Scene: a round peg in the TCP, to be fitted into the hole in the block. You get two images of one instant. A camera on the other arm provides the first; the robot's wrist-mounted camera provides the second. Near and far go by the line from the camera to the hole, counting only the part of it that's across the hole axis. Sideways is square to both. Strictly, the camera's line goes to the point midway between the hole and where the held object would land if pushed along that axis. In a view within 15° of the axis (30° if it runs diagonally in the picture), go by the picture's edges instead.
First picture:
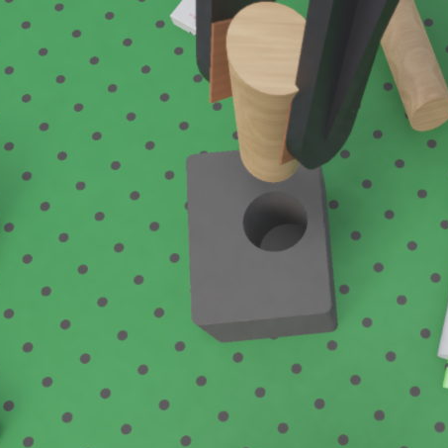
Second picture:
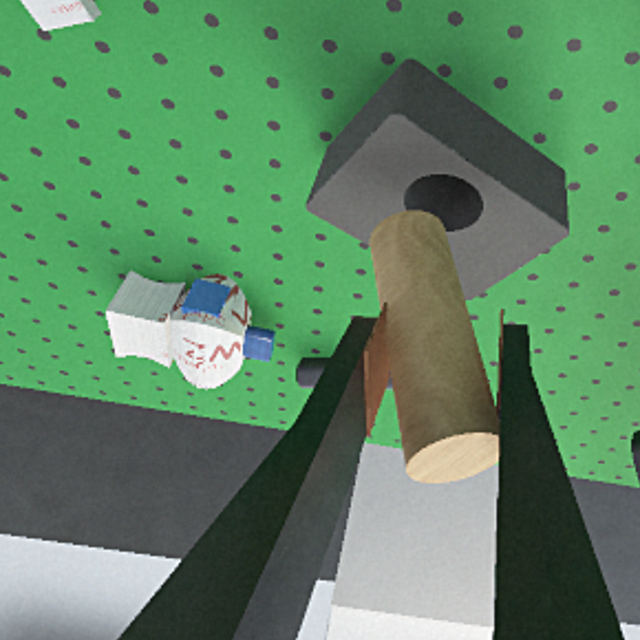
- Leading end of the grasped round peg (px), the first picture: (270, 152)
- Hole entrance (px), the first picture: (275, 221)
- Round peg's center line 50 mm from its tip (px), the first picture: (273, 61)
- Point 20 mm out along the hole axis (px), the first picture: (262, 191)
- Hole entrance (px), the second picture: (443, 204)
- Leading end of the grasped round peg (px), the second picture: (407, 238)
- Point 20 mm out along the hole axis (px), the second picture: (435, 258)
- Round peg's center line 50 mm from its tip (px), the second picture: (451, 433)
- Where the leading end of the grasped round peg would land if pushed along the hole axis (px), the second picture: (420, 175)
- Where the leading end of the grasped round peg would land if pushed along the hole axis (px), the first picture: (284, 190)
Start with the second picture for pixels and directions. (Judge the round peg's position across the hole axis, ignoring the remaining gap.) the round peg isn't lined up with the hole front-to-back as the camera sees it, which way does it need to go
back, away from the camera
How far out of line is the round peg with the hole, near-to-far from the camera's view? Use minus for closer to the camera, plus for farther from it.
-9.1 mm
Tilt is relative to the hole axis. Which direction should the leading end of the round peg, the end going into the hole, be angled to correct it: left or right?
right
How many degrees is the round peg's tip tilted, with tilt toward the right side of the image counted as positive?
-17°
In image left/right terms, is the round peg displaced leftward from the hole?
Yes
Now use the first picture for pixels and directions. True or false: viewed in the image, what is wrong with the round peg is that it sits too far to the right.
True
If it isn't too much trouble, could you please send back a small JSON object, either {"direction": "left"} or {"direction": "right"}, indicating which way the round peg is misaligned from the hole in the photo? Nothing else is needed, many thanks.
{"direction": "right"}
